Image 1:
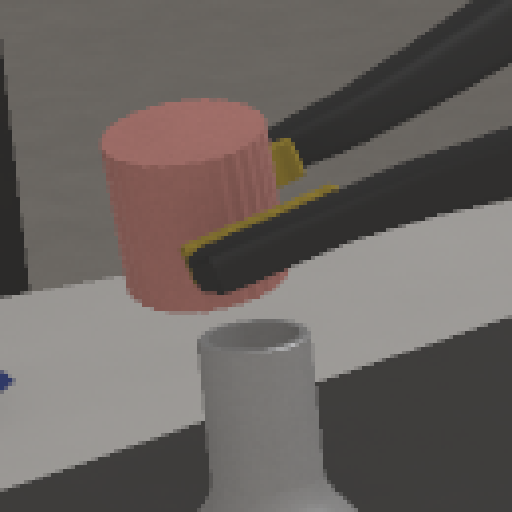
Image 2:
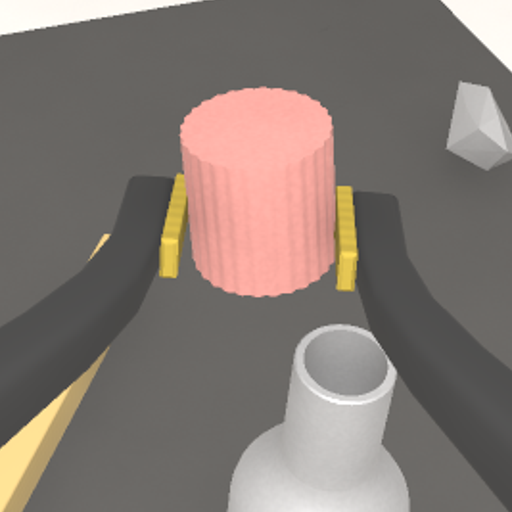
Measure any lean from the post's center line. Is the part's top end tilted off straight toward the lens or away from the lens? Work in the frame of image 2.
Away from the lens, 5 degrees.
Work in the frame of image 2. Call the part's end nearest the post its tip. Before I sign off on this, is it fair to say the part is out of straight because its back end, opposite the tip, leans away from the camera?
Yes
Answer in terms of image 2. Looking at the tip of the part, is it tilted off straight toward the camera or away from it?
Toward
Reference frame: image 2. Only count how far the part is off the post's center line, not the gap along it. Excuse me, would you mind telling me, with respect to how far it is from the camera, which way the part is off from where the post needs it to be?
Too far from the camera
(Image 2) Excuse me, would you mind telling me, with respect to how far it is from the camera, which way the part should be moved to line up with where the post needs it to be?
Nearer the camera
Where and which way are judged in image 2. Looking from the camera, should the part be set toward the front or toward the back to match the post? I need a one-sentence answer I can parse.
It should be set toward the front.
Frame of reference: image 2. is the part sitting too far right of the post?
no
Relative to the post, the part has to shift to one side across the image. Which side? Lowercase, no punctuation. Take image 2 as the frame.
right
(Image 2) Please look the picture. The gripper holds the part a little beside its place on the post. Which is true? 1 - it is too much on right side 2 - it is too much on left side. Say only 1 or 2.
2
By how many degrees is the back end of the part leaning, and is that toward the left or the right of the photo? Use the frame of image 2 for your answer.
9°, toward the left.
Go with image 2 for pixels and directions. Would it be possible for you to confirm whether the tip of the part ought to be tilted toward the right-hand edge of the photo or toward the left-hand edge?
It ought to be tilted toward the left-hand edge.
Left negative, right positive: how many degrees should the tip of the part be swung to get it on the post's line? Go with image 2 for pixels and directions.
-9°
